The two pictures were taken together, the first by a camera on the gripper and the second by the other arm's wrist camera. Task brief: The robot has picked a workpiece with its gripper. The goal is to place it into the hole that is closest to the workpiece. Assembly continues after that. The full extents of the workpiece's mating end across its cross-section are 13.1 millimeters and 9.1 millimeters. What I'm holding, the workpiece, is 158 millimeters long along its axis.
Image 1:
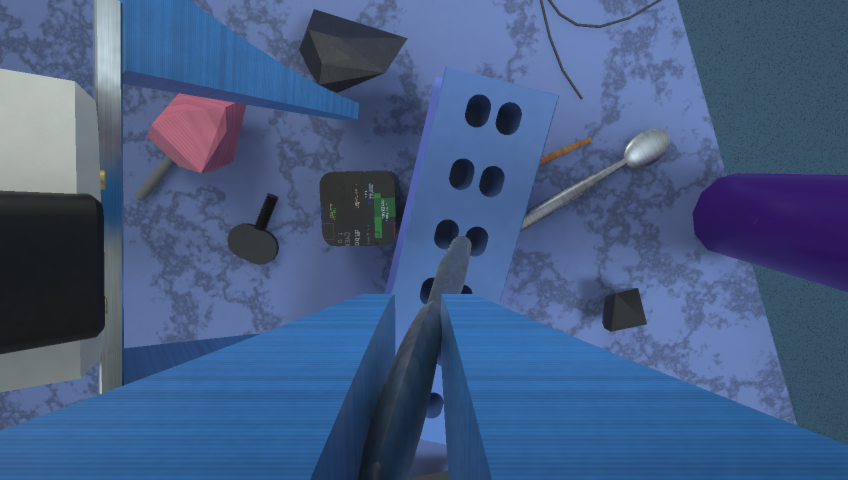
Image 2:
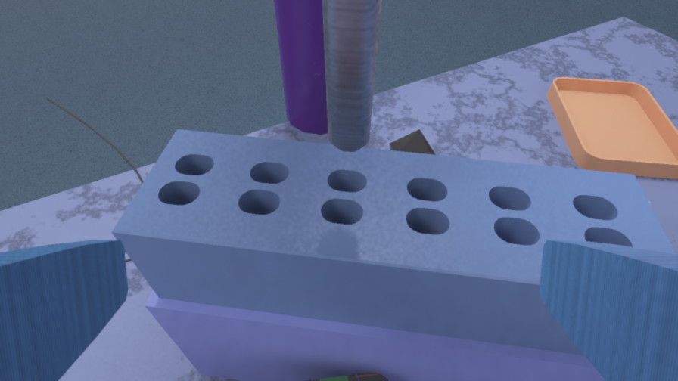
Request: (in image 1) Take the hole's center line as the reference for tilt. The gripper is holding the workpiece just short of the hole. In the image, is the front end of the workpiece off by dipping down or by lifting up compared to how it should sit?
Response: down

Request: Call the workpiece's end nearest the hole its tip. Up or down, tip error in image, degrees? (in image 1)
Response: Down 2°

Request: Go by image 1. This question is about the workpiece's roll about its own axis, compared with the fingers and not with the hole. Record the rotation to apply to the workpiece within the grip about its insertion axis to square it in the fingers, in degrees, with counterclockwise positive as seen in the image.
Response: +13°

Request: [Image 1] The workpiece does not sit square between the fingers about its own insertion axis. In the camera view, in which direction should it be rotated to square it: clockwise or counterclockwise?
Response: Counterclockwise

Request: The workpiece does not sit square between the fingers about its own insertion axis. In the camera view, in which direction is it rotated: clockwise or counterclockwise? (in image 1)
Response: Clockwise

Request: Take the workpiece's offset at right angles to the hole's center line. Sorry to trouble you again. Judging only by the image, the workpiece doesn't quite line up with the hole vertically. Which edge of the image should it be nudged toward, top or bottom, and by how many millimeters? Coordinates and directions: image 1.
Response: Top, 2.1 mm

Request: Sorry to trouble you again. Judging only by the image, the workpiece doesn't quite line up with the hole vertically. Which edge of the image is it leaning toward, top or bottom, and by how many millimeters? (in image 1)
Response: Bottom, 2.1 mm

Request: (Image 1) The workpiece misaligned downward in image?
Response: Yes

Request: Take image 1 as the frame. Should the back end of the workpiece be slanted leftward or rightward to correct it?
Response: It should be slanted rightward.

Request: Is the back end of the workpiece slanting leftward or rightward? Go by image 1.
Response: It slants leftward.

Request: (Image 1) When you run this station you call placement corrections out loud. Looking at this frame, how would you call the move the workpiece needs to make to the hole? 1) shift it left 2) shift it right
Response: 1

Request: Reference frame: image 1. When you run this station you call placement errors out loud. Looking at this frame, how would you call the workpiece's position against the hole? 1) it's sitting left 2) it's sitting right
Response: 2

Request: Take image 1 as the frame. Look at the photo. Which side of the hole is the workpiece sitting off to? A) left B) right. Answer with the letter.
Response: B
